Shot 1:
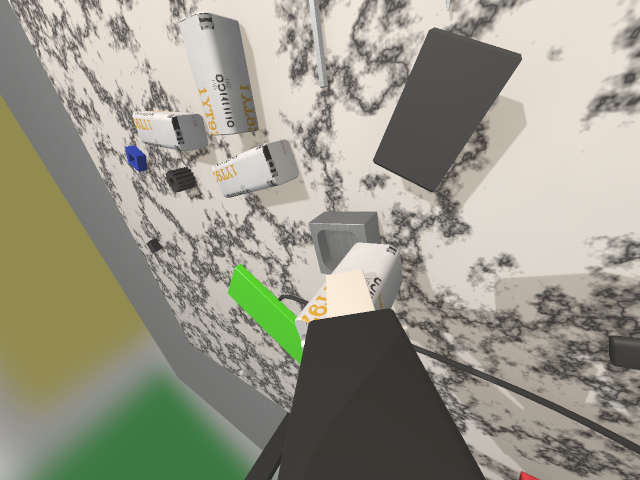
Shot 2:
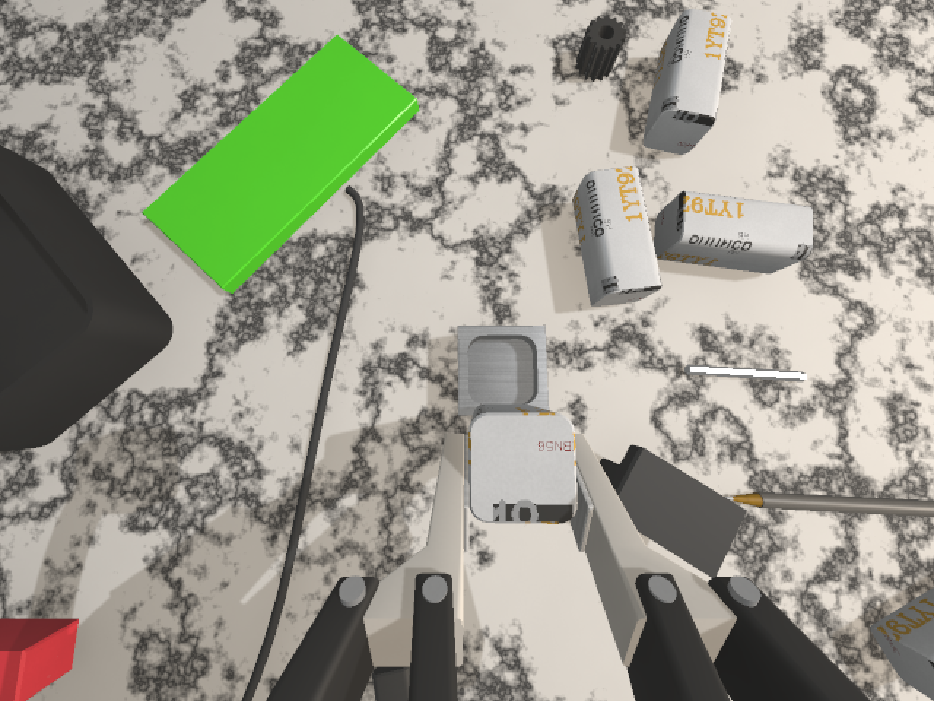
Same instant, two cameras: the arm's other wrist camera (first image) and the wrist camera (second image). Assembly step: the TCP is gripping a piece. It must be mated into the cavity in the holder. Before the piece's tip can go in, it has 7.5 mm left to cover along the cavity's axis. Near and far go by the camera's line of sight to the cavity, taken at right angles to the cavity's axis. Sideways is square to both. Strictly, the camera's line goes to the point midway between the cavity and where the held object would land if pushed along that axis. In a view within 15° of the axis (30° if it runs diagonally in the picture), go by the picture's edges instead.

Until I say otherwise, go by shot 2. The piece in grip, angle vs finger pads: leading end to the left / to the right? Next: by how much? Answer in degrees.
right, 2 degrees
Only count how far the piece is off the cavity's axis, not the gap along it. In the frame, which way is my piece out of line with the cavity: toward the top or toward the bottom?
bottom
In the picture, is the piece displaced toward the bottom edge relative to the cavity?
Yes
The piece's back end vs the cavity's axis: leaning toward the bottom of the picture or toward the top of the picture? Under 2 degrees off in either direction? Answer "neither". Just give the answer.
neither
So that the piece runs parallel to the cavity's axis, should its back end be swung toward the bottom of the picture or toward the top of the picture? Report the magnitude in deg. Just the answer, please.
up, 1 degree
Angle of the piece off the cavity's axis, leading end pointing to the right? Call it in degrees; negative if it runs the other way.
2
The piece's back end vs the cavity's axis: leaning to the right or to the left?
left
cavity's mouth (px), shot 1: (339, 252)
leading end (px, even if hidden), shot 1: (377, 263)
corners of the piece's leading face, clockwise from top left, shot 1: (353, 242), (398, 245), (402, 284), (360, 278)
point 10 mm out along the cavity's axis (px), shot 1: (332, 259)
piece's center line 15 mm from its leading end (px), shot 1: (368, 278)
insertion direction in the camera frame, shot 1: [0.53, -0.45, 0.72]
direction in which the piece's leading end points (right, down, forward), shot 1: [0.50, -0.48, 0.72]
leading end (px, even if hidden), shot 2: (505, 436)
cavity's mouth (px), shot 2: (502, 369)
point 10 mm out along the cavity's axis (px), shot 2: (505, 367)
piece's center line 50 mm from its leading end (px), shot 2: (517, 458)
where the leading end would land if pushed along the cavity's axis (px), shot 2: (503, 434)
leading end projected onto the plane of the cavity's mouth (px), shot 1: (381, 257)
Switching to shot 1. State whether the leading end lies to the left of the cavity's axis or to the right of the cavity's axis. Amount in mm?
right, 22.8 mm
